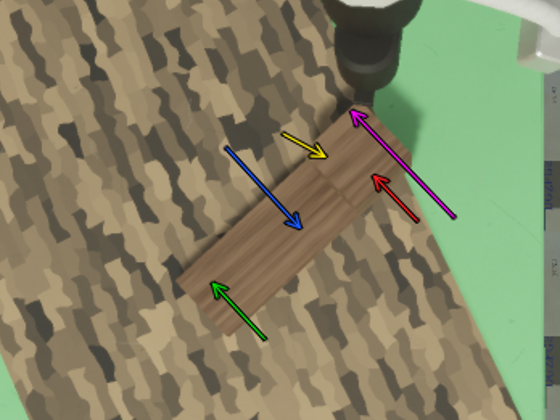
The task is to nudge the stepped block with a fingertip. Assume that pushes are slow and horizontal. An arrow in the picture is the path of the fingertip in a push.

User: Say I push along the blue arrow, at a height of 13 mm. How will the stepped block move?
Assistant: It slides, and turns counterclockwise by about 25° (seen from above).
